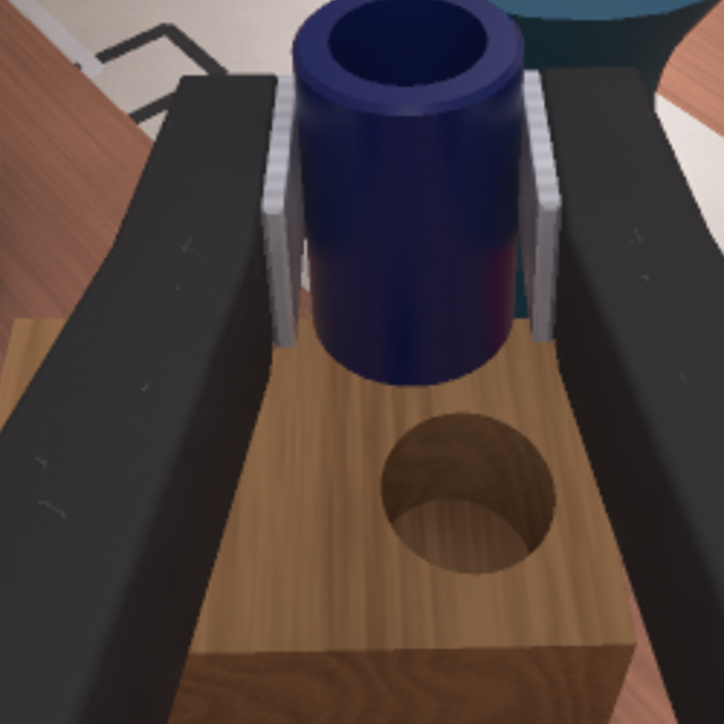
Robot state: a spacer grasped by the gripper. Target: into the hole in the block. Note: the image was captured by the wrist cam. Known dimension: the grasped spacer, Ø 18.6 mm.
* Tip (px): (413, 306)
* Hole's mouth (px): (468, 489)
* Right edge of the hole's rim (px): (555, 503)
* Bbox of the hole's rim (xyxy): [381, 413, 555, 573]
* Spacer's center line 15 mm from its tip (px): (410, 180)
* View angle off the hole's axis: 32°
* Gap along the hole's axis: 37.9 mm
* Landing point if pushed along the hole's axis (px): (390, 530)
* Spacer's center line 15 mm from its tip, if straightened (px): (424, 192)
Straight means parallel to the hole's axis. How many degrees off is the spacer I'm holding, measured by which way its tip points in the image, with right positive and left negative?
5°
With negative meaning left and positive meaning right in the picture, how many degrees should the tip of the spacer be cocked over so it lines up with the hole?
-5°
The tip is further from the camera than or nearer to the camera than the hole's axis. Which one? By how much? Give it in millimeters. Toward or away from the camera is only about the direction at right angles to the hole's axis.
Nearer, 6.4 mm
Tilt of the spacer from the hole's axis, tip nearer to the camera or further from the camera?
Nearer
